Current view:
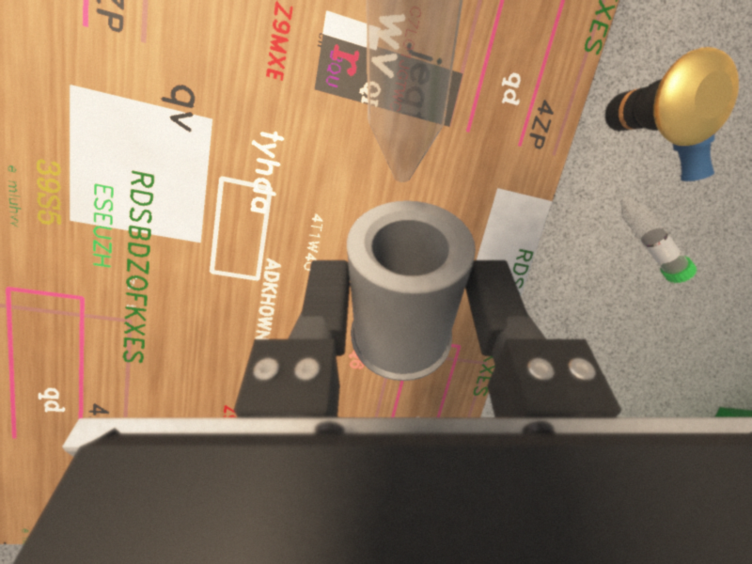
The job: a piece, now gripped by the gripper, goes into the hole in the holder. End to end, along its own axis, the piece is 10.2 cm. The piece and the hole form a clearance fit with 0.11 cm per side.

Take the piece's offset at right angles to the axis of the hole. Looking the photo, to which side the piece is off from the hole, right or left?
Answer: Left
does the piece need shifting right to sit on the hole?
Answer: yes
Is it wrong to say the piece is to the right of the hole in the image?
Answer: Yes
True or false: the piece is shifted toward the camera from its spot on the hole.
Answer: False
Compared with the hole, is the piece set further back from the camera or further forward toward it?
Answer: Further back
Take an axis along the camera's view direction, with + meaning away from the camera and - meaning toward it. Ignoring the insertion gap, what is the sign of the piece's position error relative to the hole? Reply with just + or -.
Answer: +
